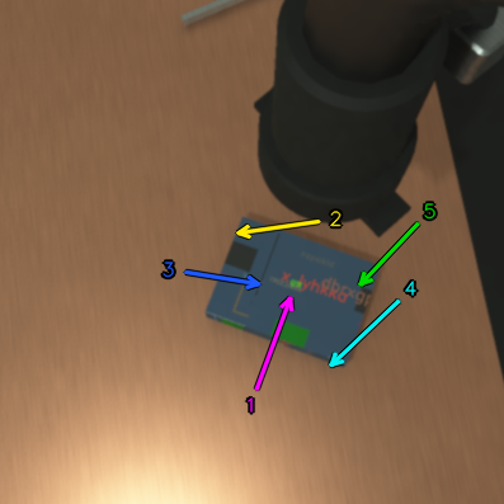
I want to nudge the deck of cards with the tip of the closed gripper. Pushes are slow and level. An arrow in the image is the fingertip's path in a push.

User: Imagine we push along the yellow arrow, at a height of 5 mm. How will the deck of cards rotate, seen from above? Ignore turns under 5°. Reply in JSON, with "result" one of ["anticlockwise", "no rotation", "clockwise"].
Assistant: {"result": "anticlockwise"}
